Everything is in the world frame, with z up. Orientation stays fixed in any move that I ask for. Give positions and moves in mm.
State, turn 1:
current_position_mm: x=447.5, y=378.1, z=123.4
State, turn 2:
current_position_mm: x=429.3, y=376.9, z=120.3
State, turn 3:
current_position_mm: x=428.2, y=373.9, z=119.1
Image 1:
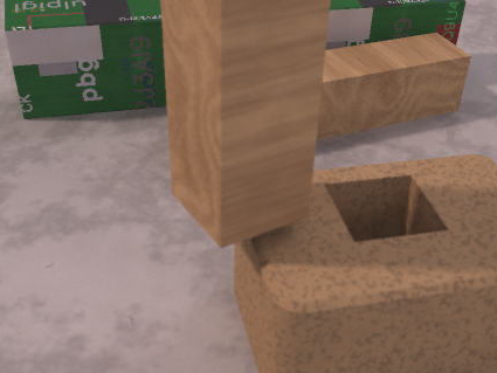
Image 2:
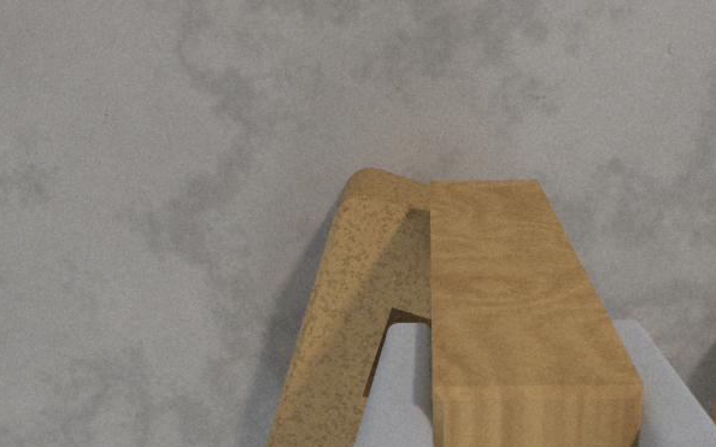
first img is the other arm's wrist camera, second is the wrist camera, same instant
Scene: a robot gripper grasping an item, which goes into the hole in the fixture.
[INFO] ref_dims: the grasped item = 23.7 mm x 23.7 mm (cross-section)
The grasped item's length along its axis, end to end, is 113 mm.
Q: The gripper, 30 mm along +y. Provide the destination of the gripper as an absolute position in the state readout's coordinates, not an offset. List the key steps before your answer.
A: Now at x=428.2, y=373.9, z=119.1
Move by x=0.0, y=30.0, z=0.0
x: 428.2 + 0.0 = 428.2
y: 373.9 + 30.0 = 403.9
z: 119.1 + 0.0 = 119.1
Answer: x=428.2, y=403.9, z=119.1
